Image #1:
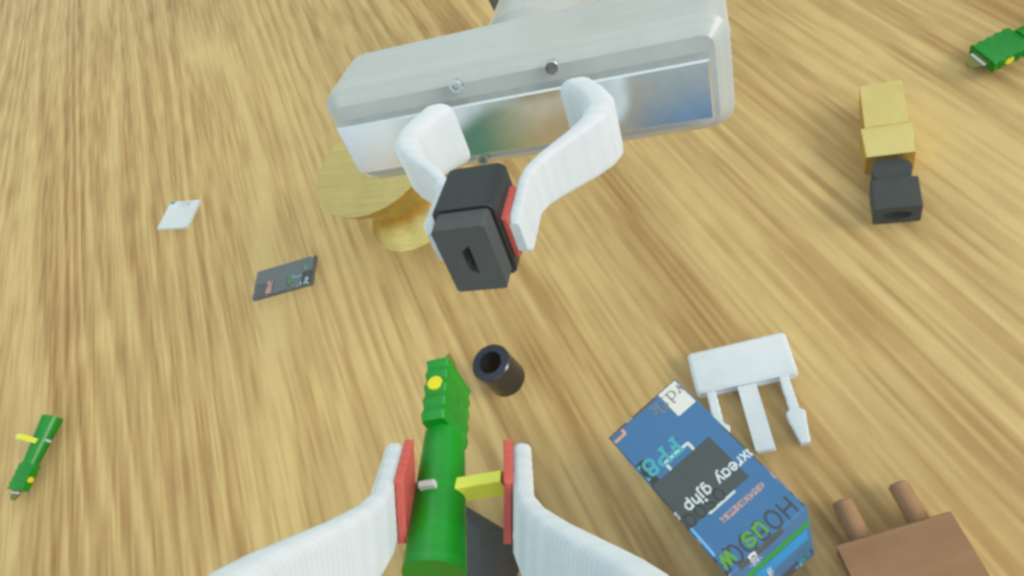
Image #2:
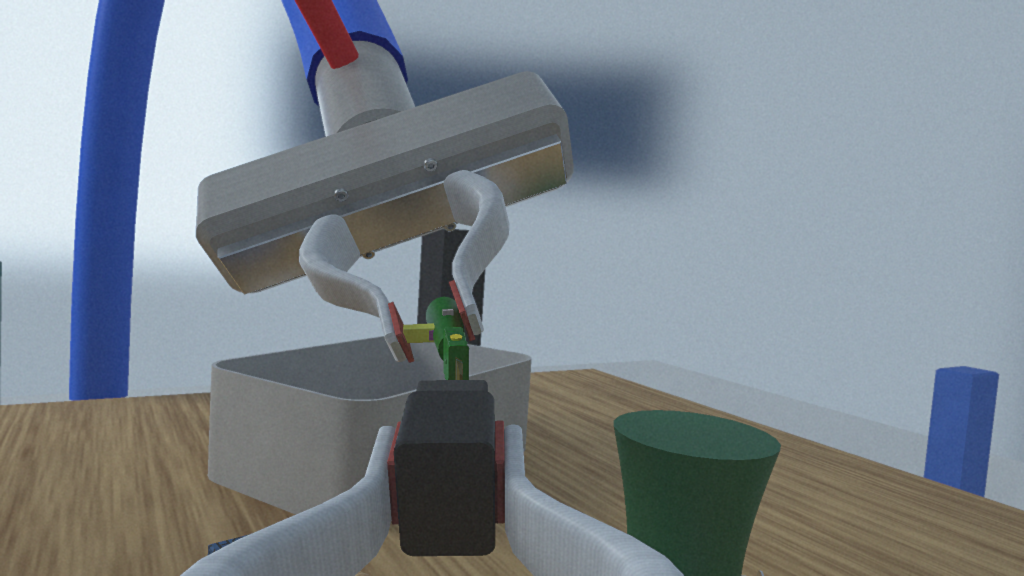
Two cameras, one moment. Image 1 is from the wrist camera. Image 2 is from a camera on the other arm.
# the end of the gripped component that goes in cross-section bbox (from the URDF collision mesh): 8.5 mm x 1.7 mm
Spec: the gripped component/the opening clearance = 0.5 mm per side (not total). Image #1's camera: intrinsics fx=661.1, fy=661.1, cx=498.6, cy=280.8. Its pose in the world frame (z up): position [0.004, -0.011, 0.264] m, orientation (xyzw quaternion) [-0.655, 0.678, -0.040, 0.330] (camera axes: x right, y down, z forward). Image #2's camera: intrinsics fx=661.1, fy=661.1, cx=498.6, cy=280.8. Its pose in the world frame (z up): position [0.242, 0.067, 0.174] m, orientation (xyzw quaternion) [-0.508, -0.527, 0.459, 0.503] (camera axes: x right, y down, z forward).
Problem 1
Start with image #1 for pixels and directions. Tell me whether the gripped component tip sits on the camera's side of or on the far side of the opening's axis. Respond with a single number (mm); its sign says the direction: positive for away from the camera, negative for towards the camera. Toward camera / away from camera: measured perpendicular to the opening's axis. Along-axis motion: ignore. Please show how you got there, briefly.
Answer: Image #1: tip at (450,357), opening at (470,260)
Image #2: tip at (461,380), opening at (454,426)
Let g be the gap along the axis, d the offset away from image #1's camera, and s the offset to the right in image #1
s ≈ 2.3 mm
In image #1 it looks 24.0 mm out along the axis: 0.71 g + 0.7 d - 0.01 s = 24.0
In image #2 it looks 12.1 mm out along the axis: 0.53 g - 0.67 d - 0.52 s = 12.1
Solving: g = 30.0 mm, d = 3.9 mm
Answer: 3.9

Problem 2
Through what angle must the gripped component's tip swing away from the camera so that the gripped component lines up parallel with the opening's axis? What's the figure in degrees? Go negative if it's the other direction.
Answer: -3

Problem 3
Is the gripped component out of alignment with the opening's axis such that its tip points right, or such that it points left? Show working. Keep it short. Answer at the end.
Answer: Tip at (450,357)
50 mm back along its center line: (435,565)
If it were straight, that would be at (391,561)
The difference has a component of 42.8 px right
At about 5.22 px/mm, that's 42.8 / 5.22 = 8.2 mm
Its back end leans asin(8.2 / 50) = 9° that way, so its tip points left
Answer: left
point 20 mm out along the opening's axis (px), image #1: (453,315)
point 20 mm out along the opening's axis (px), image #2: (458,383)
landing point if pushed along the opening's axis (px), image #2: (454,443)
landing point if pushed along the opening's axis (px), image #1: (475,272)

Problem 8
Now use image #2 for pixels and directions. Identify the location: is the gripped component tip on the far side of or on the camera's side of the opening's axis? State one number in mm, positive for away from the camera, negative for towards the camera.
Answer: 4.5

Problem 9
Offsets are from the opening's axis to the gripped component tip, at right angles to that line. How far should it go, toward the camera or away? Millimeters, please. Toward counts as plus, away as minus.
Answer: +4.5 mm

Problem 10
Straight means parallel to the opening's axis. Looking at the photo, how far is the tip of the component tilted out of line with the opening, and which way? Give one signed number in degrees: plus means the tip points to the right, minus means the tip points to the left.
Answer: 9°

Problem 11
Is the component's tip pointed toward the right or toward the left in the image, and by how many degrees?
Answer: Toward the right, 9°
